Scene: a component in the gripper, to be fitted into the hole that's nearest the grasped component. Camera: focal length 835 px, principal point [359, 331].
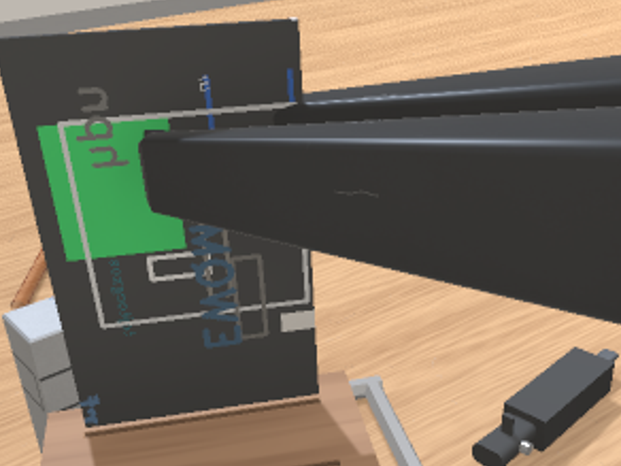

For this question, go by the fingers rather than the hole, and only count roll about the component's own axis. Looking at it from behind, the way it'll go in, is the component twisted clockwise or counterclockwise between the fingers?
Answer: counterclockwise
